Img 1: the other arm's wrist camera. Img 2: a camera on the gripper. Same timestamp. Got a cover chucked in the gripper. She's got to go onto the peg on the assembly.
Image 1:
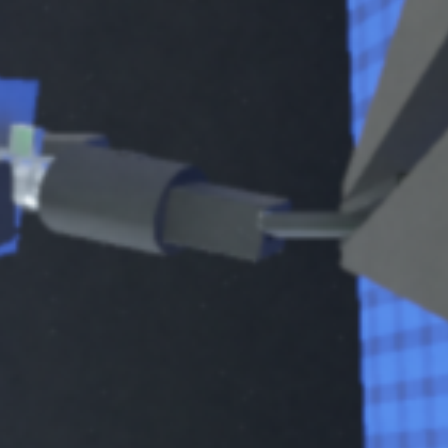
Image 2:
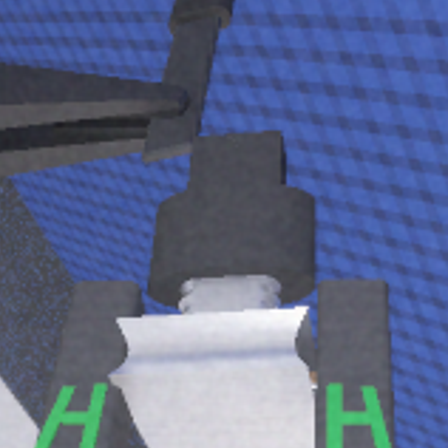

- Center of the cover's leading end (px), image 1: (275, 230)
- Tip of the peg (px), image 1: (266, 224)
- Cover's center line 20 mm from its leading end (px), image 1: (143, 202)
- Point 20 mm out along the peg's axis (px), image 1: (122, 223)
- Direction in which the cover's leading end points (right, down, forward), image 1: [0.96, 0.22, -0.17]
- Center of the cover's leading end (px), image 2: (240, 146)
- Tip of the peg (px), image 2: (168, 154)
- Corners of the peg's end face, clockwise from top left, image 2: (143, 157), (190, 146), (193, 152), (145, 162)
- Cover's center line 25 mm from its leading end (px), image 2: (232, 259)
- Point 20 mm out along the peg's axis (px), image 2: (152, 226)
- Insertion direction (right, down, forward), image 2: [0.01, -0.71, 0.70]
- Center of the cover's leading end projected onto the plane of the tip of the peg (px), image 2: (240, 140)
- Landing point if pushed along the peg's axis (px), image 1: (288, 230)
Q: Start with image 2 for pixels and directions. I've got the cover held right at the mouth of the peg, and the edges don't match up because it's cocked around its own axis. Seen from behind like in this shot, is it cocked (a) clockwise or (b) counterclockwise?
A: a
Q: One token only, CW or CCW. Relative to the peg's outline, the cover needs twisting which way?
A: CCW
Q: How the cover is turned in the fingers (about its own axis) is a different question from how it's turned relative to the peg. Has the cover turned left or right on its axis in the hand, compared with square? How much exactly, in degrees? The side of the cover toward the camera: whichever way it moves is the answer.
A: Left, 4 degrees
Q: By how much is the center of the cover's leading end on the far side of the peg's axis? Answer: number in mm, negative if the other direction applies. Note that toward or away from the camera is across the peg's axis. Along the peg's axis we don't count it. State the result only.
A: -6.0
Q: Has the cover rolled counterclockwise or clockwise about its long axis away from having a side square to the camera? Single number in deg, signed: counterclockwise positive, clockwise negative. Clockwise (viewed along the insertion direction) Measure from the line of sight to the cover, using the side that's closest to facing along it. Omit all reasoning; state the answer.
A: 12
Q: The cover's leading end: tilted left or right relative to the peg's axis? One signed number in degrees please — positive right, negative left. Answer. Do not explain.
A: -3
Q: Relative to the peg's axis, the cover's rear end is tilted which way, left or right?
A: Right
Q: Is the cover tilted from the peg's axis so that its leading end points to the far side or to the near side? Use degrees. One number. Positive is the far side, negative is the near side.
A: -10
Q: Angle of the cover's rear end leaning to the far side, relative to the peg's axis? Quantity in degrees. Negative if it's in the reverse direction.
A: 10
